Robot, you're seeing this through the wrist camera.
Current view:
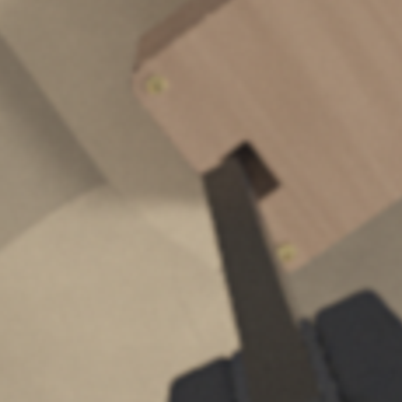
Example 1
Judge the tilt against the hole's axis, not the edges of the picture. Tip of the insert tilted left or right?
Left
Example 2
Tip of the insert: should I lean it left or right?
Right.
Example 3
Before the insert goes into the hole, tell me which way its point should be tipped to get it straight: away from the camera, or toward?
Away
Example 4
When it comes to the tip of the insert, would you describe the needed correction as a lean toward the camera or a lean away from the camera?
Away
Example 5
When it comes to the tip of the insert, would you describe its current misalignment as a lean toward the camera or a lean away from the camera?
Toward
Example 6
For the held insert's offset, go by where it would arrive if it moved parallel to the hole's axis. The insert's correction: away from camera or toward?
Away from the camera.
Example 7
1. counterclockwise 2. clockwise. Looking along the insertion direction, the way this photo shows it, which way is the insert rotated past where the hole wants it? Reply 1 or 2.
2
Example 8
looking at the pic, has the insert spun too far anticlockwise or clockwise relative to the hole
clockwise
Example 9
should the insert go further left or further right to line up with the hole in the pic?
further right
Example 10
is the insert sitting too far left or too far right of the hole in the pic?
too far left
